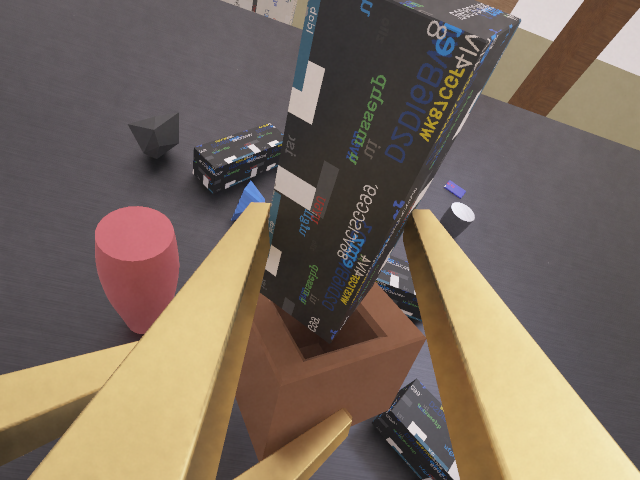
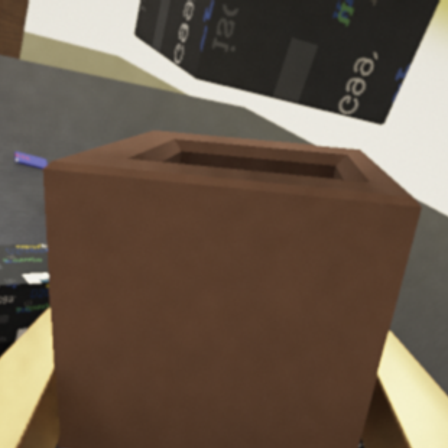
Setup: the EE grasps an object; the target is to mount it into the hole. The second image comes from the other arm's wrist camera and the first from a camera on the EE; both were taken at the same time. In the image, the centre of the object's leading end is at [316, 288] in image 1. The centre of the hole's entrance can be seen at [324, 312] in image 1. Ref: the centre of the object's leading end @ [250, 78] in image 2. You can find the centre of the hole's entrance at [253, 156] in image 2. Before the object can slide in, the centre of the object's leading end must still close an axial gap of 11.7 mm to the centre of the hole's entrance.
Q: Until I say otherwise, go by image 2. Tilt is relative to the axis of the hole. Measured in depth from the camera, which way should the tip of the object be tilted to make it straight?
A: Toward the camera
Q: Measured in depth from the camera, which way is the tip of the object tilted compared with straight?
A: Away from the camera
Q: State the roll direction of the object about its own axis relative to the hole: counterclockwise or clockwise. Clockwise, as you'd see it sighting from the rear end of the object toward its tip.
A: counterclockwise
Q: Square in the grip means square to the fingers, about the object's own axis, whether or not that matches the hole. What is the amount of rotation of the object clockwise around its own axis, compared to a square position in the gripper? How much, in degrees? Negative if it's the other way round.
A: 31
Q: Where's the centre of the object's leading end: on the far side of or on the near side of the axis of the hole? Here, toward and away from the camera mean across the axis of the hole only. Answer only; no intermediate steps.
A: near side
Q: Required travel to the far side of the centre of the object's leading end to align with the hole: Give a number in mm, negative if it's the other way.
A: 5.1
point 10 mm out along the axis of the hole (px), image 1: [330, 292]
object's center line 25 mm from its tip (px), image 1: [335, 239]
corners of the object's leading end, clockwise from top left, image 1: [255, 290], [306, 243], [372, 286], [329, 344]
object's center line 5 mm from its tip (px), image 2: [262, 42]
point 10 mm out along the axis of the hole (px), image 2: [260, 91]
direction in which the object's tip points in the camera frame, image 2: [-0.26, 0.80, 0.55]
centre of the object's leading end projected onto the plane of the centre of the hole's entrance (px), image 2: [242, 159]
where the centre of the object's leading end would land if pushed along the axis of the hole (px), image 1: [310, 312]
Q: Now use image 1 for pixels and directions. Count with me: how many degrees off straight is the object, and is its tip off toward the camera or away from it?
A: 13 degrees, away from the camera.
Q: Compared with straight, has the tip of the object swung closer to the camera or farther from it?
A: farther
